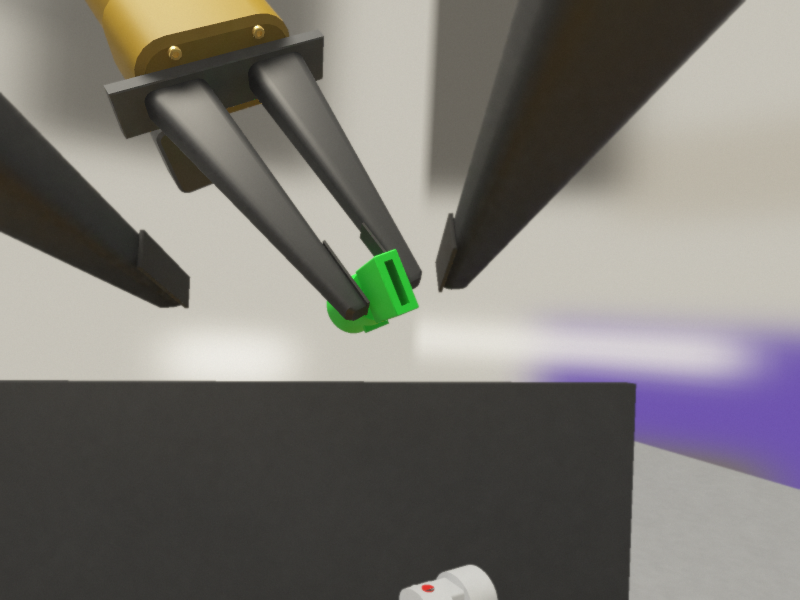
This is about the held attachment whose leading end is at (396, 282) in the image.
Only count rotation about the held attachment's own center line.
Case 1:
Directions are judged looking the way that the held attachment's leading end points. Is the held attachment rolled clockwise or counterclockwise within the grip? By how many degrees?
Counterclockwise, 6°
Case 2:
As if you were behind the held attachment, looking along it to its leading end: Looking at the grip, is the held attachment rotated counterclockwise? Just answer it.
Yes
